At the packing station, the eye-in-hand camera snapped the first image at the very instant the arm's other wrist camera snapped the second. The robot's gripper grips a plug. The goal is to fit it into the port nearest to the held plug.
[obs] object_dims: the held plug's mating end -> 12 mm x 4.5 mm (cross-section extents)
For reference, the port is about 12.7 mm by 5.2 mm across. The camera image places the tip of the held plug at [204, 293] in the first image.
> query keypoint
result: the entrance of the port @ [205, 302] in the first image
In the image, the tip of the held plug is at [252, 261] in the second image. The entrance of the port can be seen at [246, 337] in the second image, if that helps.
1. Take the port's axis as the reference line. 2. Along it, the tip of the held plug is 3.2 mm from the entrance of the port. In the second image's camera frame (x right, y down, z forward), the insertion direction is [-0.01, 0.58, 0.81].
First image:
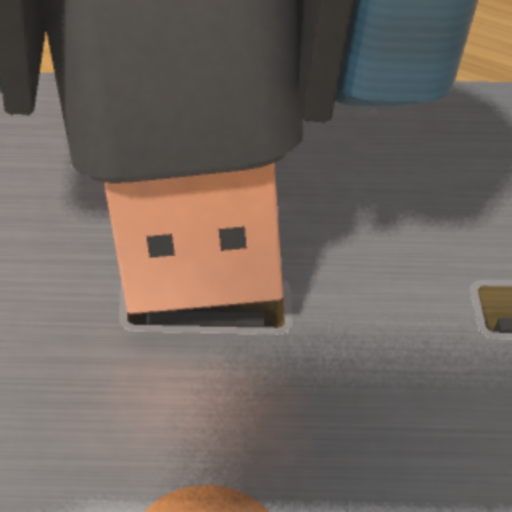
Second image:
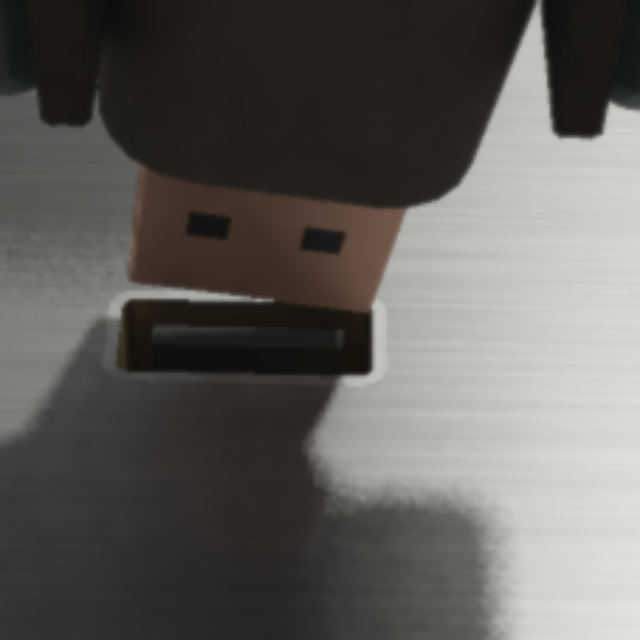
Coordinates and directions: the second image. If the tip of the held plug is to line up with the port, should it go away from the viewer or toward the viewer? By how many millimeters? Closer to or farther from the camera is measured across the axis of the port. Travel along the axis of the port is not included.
Toward, 2.0 mm

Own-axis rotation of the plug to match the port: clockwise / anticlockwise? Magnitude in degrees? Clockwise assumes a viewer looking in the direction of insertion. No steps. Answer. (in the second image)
0°

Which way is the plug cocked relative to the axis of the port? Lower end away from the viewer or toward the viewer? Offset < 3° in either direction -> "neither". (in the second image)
Away

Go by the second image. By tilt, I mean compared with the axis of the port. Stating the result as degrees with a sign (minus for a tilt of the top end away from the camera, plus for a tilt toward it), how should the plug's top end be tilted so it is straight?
-16°

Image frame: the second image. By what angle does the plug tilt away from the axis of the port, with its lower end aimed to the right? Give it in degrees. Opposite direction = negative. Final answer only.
-8

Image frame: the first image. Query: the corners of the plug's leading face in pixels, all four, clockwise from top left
[130, 285], [280, 271], [283, 301], [127, 315]

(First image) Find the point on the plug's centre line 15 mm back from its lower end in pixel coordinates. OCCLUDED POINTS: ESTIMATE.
[182, 106]

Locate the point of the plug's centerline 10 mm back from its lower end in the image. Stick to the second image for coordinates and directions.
[281, 133]

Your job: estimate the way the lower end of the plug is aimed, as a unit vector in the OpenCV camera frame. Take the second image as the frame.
[-0.15, 0.34, 0.93]

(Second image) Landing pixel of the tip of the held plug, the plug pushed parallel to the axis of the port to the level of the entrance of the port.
[252, 310]

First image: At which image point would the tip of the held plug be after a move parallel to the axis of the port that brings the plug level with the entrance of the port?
[202, 320]
